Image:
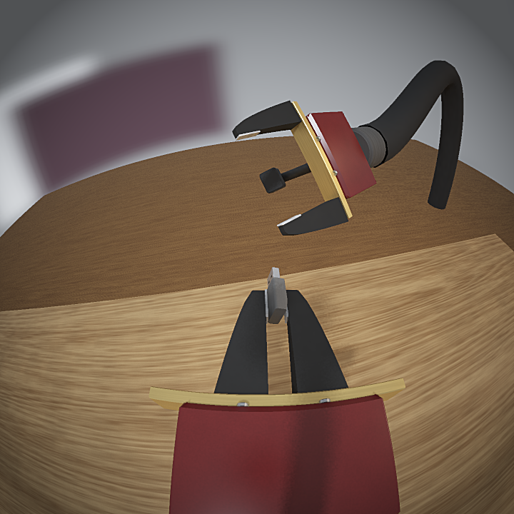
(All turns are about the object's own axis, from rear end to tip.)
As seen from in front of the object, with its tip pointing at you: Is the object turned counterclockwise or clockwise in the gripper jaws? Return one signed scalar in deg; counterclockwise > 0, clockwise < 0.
+15
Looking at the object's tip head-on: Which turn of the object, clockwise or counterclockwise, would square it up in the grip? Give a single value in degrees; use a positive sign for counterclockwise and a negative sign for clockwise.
-15
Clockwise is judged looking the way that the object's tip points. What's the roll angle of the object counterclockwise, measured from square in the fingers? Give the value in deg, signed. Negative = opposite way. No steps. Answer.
-15
